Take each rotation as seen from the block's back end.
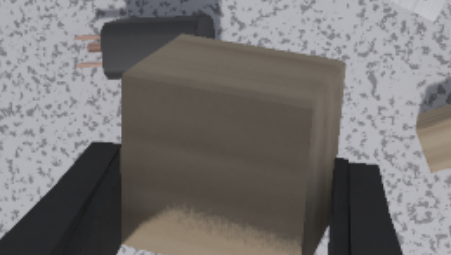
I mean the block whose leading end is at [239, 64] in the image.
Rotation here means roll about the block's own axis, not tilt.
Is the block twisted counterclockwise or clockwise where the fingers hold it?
counterclockwise
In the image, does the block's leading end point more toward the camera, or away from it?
toward
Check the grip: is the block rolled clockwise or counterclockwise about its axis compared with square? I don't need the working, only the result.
counterclockwise
